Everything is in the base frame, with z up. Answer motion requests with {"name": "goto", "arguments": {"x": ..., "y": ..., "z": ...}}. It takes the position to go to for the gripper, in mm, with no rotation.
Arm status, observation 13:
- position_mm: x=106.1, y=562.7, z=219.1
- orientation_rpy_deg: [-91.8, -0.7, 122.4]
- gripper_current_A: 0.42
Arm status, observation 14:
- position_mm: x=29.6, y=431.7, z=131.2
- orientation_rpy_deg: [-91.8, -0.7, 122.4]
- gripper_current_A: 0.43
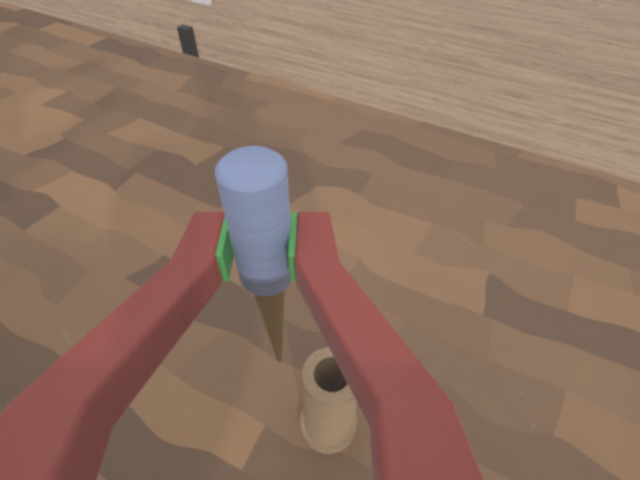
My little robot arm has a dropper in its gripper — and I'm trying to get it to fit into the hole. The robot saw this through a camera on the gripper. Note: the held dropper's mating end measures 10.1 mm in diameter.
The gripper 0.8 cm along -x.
{"name": "goto", "arguments": {"x": 21.6, "y": 431.7, "z": 131.2}}
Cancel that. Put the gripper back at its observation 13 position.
{"name": "goto", "arguments": {"x": 106.1, "y": 562.7, "z": 219.1}}
